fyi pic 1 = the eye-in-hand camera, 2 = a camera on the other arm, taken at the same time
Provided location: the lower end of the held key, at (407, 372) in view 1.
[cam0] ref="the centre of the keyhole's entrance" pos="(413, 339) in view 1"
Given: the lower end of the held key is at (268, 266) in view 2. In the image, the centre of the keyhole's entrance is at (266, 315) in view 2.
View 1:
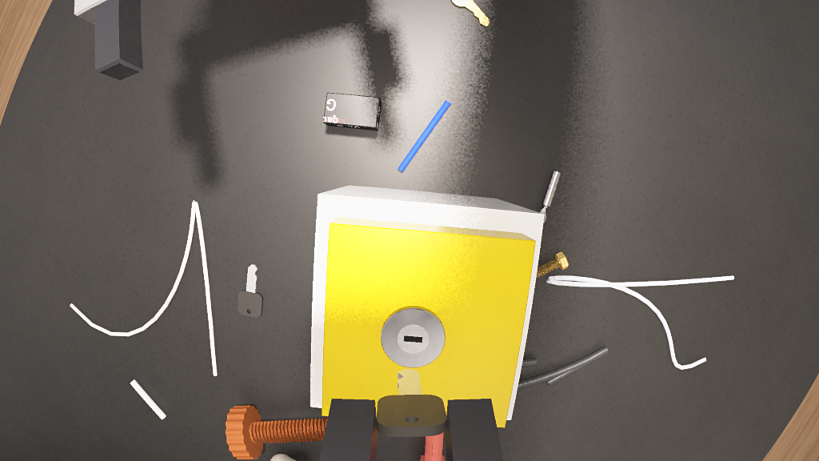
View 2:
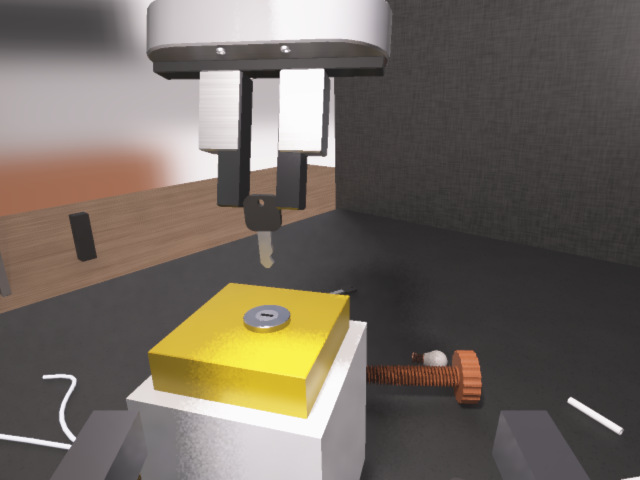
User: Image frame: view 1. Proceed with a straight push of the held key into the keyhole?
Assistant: Not yet. Turn the held key 5 deg clockwise, as seen from its back end. Move the held key 2.6 mm to the right and 1.0 mm toward the viewer. Then guide it straight in.
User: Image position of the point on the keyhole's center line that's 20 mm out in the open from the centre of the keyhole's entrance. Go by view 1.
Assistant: (413, 357)
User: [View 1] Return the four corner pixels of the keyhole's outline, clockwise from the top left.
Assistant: (404, 335), (422, 337), (422, 342), (403, 341)
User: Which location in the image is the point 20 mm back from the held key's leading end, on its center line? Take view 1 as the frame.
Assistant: (409, 395)
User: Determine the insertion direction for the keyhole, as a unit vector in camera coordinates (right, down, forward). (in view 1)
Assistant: [-0.01, -0.14, 0.99]
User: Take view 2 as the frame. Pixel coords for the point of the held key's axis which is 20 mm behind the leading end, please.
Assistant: (265, 235)
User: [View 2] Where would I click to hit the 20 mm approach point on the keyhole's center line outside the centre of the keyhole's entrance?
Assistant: (264, 285)
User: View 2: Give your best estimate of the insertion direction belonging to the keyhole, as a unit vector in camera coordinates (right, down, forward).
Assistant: [0.02, 0.95, 0.32]
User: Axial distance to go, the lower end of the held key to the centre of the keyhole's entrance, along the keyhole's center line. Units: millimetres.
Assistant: 31.6 mm
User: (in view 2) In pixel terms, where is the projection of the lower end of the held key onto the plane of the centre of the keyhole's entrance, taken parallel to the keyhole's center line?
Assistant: (271, 314)
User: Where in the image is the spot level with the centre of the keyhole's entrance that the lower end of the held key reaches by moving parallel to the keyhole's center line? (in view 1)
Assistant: (407, 341)
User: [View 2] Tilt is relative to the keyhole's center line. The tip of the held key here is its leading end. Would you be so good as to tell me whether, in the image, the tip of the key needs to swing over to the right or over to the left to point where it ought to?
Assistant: It needs to swing 2° over to the left.
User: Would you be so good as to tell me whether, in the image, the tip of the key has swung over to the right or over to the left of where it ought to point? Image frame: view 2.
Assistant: It has swung 2° over to the right.
